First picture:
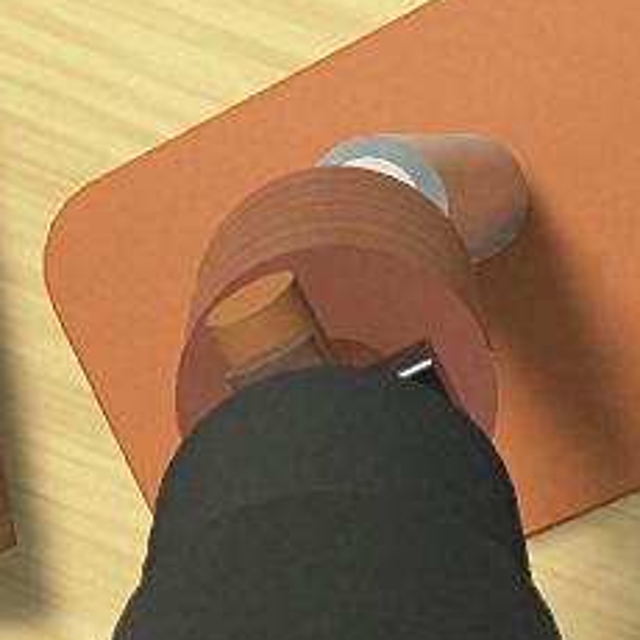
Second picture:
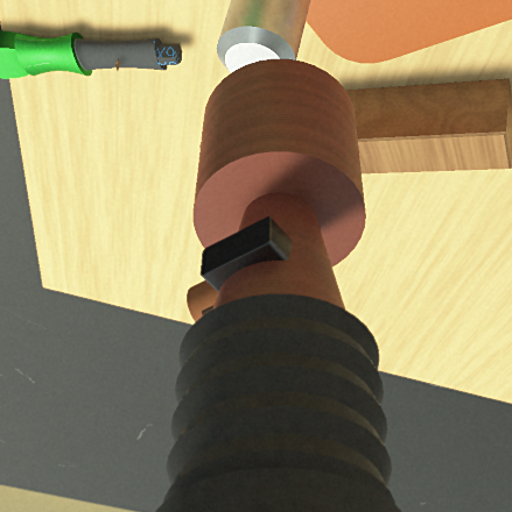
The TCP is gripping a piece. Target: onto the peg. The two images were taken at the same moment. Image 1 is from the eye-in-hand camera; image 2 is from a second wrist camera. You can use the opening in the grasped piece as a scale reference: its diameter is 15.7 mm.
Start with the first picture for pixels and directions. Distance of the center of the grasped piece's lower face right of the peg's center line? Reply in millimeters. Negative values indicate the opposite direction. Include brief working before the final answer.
Leading end at (336, 307), peg at (368, 215)
Gap along the axis ≈ 13.9 mm
Pushed straight on, it lands at (371, 296)
Its miss has a component of 3.0 px right
Scale that way ≈ 10.14 px/mm
Offset = 3.0 / 10.14 = 0.3 mm
Final answer: +0.3
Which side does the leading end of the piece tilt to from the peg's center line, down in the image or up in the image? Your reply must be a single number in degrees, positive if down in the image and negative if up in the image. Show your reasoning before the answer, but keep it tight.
Leading end at (336, 307)
50 mm back along its center line: (336, 530)
If it were straight, that would be at (157, 368)
The difference has a component of 162.2 px down in the image
At about 14.57 px/mm, that's 162.2 / 14.57 = 11.1 mm
Its back end leans asin(11.1 / 50) = 13° that way, so its leading end points up in the image
Final answer: -13
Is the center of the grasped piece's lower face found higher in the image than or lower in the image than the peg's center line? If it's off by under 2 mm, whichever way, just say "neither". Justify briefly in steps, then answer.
Leading end at (336, 307), peg at (368, 215)
Gap along the axis ≈ 13.9 mm
Pushed straight on, it lands at (371, 296)
Its miss has a component of 80.5 px down in the image
Scale that way ≈ 10.66 px/mm
Offset = 80.5 / 10.66 = 7.6 mm
Final answer: Lower
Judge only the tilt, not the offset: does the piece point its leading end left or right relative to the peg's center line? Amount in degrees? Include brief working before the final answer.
Leading end at (336, 307)
50 mm back along its center line: (336, 530)
If it were straight, that would be at (157, 368)
The difference has a component of 166.3 px right
At about 14.03 px/mm, that's 166.3 / 14.03 = 11.9 mm
Its back end leans asin(11.9 / 50) = 14° that way, so its leading end points left
Final answer: Left, 14°
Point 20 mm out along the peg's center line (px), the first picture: (316, 224)
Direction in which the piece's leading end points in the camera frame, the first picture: [0.00, -0.48, 0.87]
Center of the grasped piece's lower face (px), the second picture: (279, 123)
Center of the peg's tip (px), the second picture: (253, 64)
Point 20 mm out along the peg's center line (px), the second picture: (229, 150)
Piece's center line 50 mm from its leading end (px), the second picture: (279, 351)
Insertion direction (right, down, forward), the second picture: [0.19, -0.83, 0.52]
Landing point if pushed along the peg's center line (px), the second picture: (294, 63)
